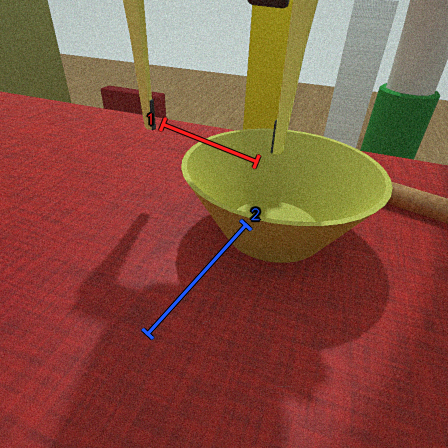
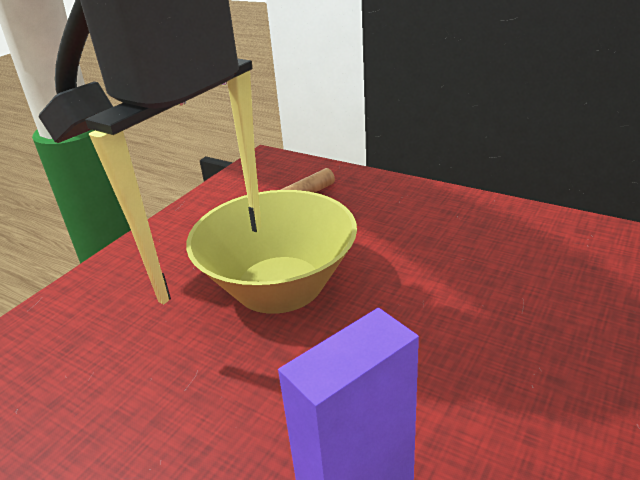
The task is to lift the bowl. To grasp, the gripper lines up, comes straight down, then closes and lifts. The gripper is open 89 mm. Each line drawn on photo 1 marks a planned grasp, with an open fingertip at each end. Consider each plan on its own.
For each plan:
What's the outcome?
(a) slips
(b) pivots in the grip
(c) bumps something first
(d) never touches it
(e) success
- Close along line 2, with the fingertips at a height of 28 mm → b
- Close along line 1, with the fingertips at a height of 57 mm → d
